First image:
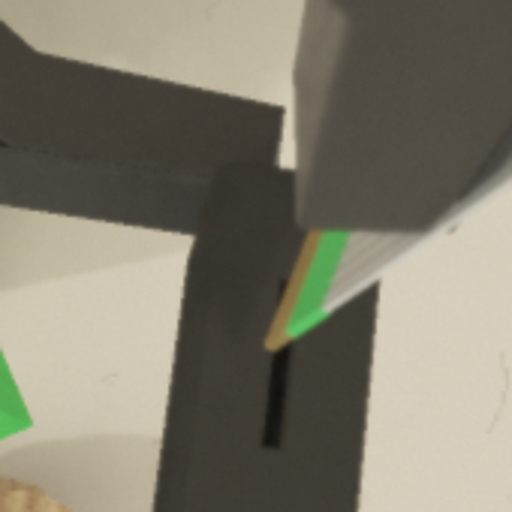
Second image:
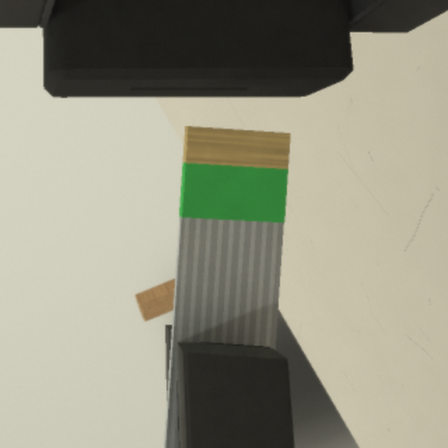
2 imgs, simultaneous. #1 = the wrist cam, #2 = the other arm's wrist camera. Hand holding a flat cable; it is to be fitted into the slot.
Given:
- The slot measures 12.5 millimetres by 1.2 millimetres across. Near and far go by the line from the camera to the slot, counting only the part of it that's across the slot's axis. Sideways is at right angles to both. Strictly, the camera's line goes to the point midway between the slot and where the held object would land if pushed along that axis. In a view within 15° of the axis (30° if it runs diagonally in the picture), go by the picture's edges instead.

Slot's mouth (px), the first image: (281, 360)
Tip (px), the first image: (299, 271)
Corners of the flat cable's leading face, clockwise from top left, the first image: (324, 193), (334, 197), (273, 351), (263, 346)
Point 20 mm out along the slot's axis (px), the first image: (344, 247)
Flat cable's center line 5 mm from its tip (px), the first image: (327, 249)
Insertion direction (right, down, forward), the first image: [0.04, 0.33, 0.94]
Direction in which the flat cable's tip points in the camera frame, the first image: [-0.12, 0.23, 0.97]
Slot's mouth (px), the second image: (190, 88)
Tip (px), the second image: (238, 129)
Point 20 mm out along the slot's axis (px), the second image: (199, 271)
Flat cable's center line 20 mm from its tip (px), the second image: (225, 309)
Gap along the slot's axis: 4.6 mm
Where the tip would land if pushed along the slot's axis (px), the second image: (235, 88)
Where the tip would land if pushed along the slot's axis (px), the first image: (286, 295)
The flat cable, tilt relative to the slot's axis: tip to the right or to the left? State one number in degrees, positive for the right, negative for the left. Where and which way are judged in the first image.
-10.9
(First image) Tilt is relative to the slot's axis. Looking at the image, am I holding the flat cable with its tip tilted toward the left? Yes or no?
Yes
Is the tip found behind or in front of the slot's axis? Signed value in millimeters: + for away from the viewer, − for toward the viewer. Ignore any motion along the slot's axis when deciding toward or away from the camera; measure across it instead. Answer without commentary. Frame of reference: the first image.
4.6
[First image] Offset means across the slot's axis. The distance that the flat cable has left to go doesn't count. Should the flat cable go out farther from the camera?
No
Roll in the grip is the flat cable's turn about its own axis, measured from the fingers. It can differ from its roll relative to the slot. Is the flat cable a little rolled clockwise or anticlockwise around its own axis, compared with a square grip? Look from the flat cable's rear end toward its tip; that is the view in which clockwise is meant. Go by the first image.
Clockwise
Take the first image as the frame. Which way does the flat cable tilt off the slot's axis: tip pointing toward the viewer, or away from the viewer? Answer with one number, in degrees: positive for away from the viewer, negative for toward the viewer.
0.6
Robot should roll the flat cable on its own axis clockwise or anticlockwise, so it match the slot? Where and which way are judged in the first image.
anticlockwise
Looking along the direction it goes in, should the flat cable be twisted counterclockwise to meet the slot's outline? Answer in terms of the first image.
Yes.
